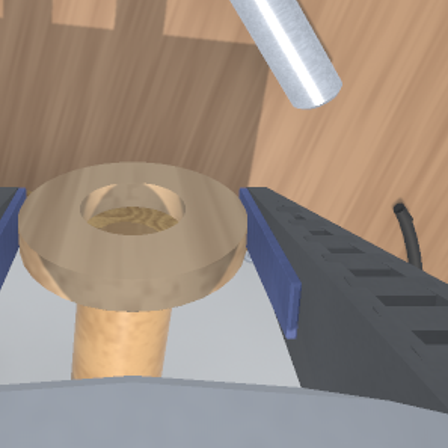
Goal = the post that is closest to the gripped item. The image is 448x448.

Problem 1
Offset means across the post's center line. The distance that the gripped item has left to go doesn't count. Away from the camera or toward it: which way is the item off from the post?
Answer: toward
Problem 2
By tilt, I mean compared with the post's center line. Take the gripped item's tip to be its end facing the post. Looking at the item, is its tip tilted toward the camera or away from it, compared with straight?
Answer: toward
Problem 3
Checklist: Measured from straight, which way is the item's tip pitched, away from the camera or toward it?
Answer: The tip is pitched 3° toward the camera.
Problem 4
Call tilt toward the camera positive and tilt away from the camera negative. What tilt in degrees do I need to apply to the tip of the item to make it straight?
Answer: -3°
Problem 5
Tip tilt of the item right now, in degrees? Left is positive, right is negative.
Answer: -6°
